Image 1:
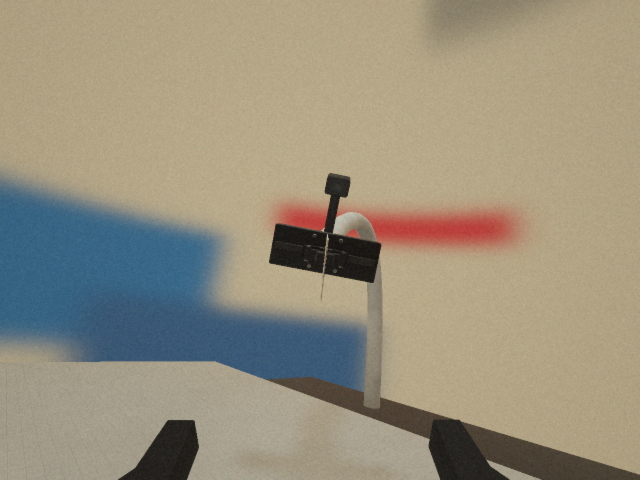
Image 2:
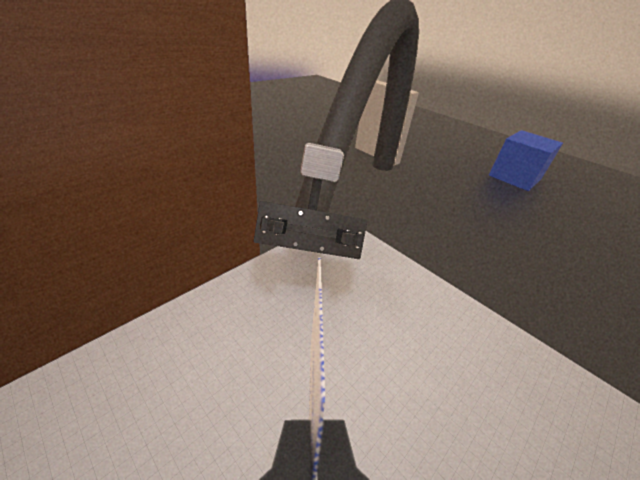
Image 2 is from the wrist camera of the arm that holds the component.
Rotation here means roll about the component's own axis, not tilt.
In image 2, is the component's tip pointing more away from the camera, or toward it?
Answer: away
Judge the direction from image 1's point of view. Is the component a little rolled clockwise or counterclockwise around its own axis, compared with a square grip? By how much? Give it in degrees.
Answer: counterclockwise, 4.2°
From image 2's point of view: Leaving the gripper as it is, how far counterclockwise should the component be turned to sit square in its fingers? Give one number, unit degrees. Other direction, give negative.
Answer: 4.2
